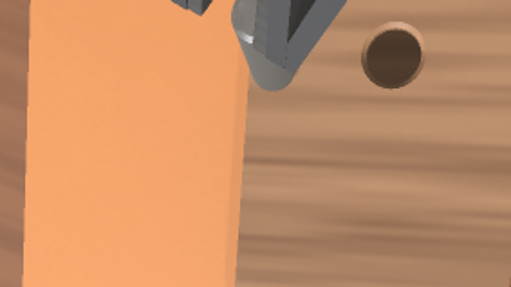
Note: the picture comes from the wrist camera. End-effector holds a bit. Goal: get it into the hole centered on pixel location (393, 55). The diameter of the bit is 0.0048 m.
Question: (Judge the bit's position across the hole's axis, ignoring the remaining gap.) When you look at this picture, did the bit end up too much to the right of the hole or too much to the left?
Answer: left

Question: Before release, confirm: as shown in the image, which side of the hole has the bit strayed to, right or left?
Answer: Left

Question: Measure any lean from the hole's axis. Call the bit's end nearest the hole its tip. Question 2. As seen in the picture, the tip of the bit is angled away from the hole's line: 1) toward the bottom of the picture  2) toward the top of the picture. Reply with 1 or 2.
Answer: 1

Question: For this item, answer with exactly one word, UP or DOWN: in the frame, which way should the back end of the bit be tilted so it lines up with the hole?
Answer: DOWN

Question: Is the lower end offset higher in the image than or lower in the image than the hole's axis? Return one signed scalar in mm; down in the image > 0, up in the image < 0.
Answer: 1.0

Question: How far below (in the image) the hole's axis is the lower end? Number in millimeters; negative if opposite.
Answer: 1.0

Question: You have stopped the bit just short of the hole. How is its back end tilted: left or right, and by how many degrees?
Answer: Right, 6°
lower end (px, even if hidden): (273, 69)
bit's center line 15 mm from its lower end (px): (265, 39)
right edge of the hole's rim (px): (421, 54)
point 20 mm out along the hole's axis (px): (381, 17)
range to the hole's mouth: 13.1 cm
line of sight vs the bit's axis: 11 deg

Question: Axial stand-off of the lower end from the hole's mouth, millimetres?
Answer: Can't tell exactly from nearly end-on: about 0 to 6 mm. A side view would settle it.
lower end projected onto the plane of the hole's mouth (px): (274, 69)
